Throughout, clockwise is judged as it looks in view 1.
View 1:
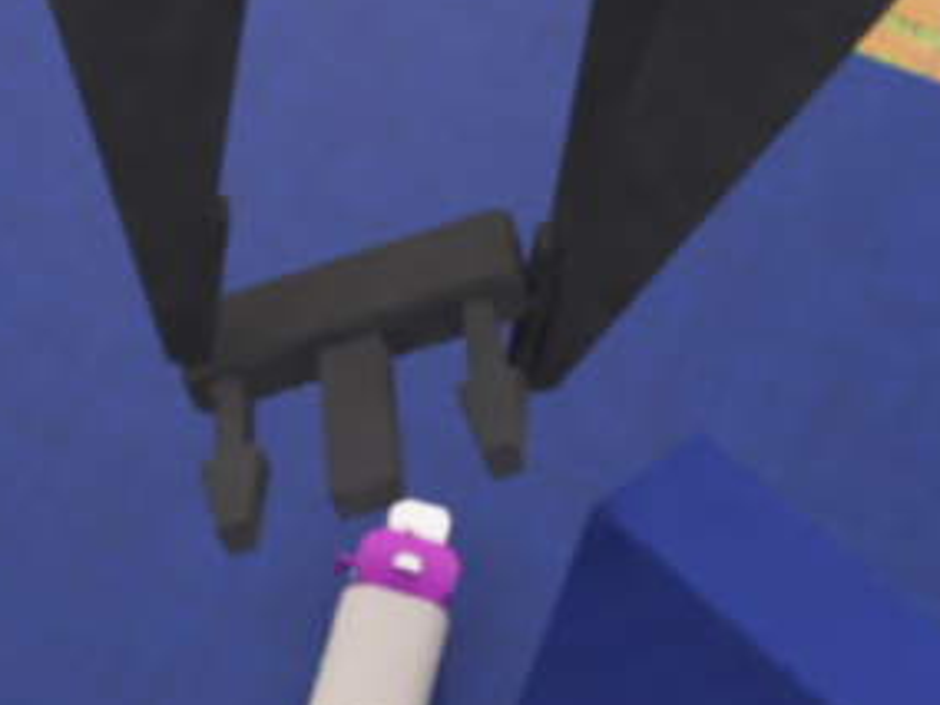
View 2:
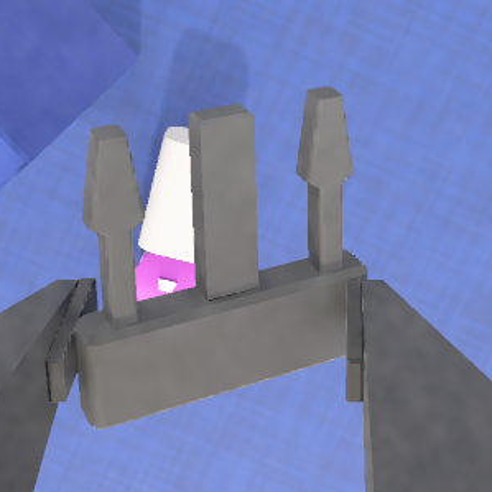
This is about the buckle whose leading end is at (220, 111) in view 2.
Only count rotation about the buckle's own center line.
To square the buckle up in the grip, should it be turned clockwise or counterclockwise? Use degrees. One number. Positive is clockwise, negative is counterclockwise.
+28
